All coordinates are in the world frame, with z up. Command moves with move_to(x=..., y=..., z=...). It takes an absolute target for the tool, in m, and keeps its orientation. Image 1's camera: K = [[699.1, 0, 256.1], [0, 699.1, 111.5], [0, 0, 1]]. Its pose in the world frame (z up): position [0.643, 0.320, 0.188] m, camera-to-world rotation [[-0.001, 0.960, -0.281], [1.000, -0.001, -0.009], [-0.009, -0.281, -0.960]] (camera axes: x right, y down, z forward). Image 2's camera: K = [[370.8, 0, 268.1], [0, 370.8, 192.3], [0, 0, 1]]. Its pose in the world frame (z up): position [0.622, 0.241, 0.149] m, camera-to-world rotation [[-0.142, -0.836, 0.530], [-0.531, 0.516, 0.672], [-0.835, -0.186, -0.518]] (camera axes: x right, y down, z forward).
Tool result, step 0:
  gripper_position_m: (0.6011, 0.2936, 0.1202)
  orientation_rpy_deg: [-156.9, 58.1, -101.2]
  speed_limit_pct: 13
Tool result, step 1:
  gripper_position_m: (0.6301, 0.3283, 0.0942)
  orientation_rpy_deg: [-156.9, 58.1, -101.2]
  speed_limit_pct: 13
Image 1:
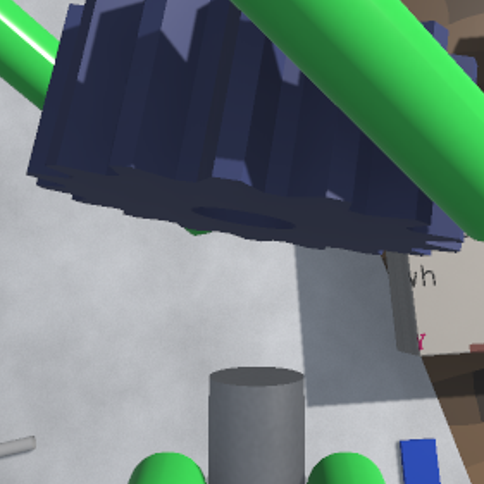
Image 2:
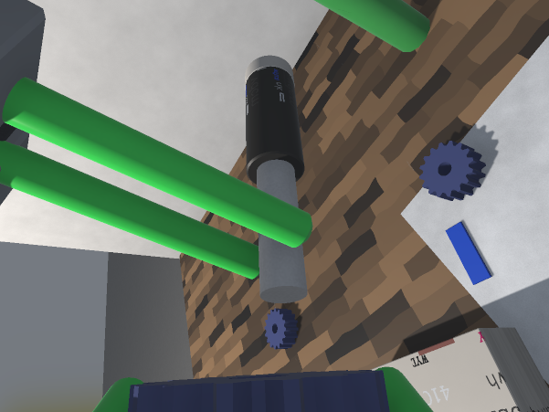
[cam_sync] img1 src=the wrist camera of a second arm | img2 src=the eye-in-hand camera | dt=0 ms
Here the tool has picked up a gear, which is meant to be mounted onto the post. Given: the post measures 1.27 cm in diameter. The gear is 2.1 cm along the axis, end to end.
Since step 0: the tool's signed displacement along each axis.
(0.0290, 0.0347, -0.0260)
